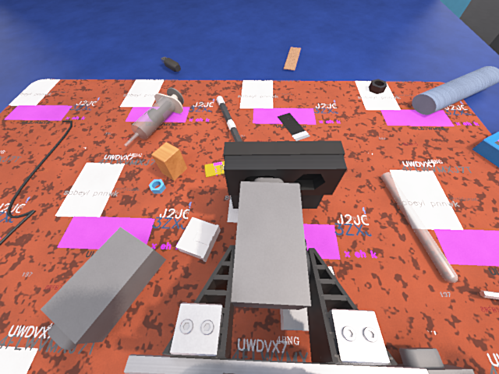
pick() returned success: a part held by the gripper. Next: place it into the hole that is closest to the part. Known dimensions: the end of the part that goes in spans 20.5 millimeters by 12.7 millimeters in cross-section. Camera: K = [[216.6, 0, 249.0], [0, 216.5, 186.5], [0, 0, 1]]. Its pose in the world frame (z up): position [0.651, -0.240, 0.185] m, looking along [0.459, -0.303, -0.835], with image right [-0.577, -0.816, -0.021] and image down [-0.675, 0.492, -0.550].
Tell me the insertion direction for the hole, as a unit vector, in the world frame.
[0.81, -0.58, 0.00]
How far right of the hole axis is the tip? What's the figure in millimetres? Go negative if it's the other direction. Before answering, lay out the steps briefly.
Tip at (268, 183), hole at (261, 182)
Gap along the axis ≈ 0.5 mm
Pushed straight in, it lands at (268, 182)
Its miss has a component of 7.3 px right
Scale that way ≈ 1.46 px/mm
Offset = 7.3 / 1.46 = 5.0 mm
So: 5.0
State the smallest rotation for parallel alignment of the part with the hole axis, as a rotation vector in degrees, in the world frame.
[0, 0, 2]
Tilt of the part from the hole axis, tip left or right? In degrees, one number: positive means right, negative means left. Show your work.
Tip at (268, 183)
50 mm back along its center line: (268, 256)
If it were straight, that would be at (271, 256)
The difference has a component of 3.5 px left
At about 1.79 px/mm, that's 3.5 / 1.79 = 2.0 mm
Its tail end leans asin(2.0 / 50) = 2° that way, so its tip points right
So: 2
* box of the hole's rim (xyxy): [244, 175, 278, 188]
